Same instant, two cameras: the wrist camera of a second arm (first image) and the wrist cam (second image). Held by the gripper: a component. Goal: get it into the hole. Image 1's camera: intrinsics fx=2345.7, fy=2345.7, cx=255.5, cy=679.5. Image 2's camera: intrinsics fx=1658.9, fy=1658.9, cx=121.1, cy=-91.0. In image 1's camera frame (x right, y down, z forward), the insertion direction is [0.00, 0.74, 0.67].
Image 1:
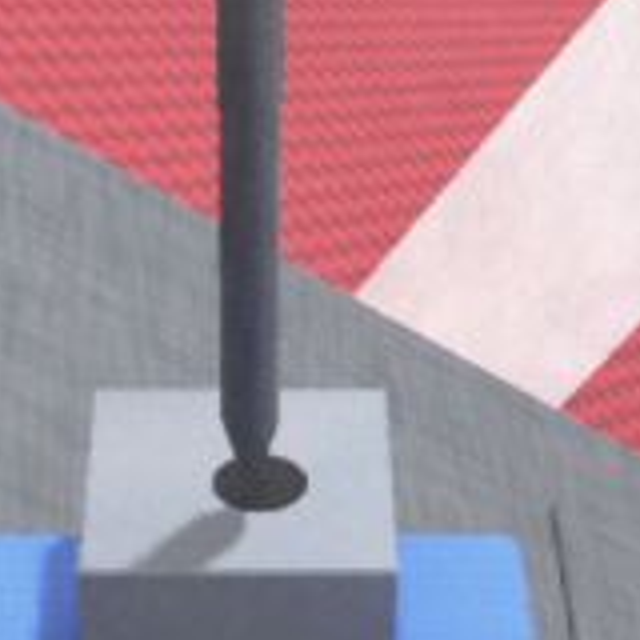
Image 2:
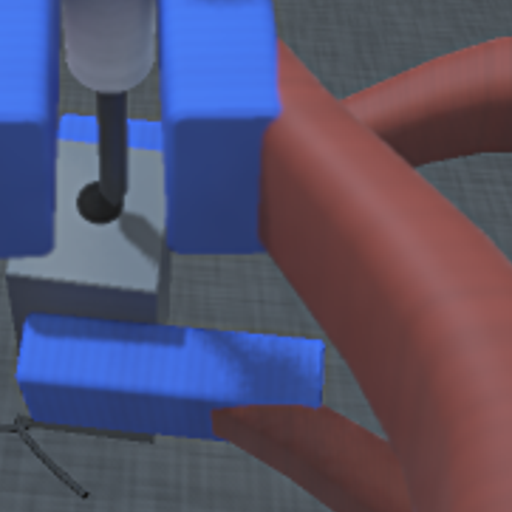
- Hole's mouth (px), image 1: (259, 482)
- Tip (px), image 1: (250, 489)
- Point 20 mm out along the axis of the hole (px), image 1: (260, 201)
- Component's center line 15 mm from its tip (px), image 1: (250, 280)
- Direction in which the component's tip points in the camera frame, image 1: [0.00, 0.74, 0.67]
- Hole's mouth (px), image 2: (100, 202)
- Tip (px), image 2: (114, 205)
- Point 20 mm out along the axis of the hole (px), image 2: (97, 129)
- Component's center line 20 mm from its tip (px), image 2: (112, 131)
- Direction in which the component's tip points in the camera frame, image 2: [0.01, 0.57, 0.82]
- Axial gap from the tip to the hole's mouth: 1 mm
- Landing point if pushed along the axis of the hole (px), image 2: (114, 208)
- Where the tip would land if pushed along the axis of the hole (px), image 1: (250, 501)
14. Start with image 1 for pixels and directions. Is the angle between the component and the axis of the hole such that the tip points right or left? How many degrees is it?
0°
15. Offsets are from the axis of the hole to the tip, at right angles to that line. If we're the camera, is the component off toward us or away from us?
toward us
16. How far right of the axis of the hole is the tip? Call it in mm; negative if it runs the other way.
-1
